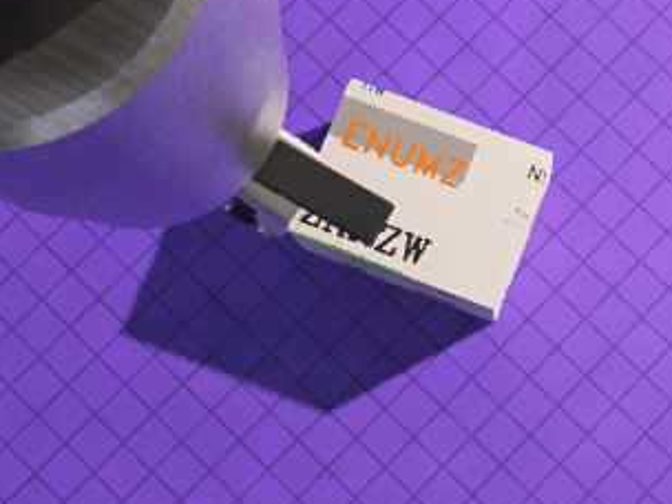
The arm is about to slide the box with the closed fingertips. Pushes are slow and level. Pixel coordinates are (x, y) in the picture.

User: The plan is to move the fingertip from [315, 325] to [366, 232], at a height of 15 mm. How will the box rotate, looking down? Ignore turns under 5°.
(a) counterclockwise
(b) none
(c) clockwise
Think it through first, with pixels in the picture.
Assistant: In the picture, it goes mostly up.
The center of mass is at [425, 203]. Projected to the push's height, it's at [426, 207].
The push's line passes left of the center of mass.
Pushing up, left of the center of mass, turns it clockwise.
Answer: c
